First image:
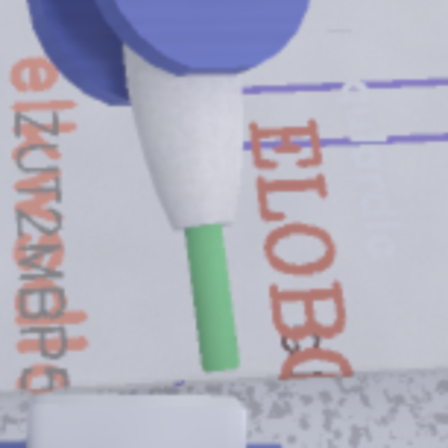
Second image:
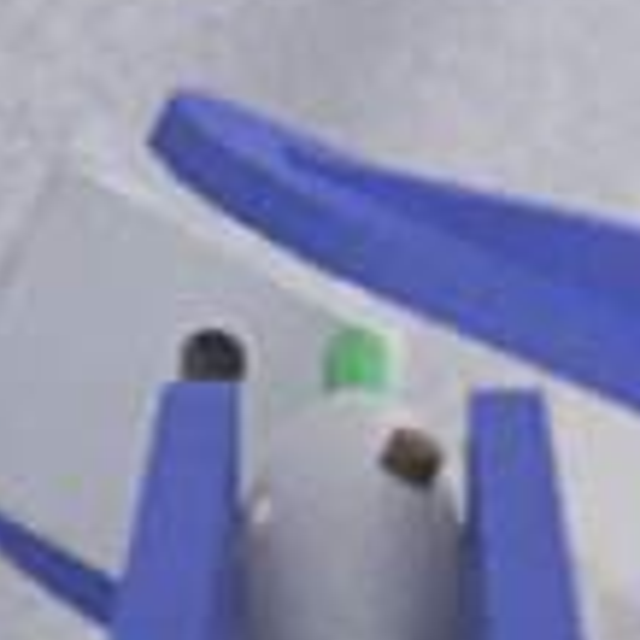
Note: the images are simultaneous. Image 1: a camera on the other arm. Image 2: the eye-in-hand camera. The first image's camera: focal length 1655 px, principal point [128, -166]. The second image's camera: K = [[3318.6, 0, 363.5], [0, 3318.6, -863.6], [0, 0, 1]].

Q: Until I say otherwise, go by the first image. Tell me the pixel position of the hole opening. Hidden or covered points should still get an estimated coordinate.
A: [169, 403]

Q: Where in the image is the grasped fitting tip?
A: [221, 370]

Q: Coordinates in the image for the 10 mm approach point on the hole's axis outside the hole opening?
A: [170, 298]

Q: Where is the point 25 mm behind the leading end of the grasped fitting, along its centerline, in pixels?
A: [187, 109]

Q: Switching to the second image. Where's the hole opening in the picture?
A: [211, 365]

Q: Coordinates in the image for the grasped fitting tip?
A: [356, 355]

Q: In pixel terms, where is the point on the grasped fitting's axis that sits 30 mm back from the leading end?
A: [351, 572]

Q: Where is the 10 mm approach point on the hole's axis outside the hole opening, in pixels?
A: [200, 400]

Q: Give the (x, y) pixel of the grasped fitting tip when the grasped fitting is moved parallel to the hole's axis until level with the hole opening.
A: [356, 347]

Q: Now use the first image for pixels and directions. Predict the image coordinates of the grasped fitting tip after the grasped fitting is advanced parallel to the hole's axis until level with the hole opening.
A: [221, 397]

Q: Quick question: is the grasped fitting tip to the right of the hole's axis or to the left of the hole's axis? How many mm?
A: right, 5.1 mm

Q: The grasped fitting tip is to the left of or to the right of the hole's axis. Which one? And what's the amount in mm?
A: right, 5.1 mm

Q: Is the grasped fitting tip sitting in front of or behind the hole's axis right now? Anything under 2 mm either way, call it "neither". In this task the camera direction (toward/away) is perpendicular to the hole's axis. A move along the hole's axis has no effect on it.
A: in front

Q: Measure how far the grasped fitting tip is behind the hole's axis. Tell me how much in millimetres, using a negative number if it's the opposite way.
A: -7.0

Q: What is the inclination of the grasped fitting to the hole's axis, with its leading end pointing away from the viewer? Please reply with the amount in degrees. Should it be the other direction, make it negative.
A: 5.0

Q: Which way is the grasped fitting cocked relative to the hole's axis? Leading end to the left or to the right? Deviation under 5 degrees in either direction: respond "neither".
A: right
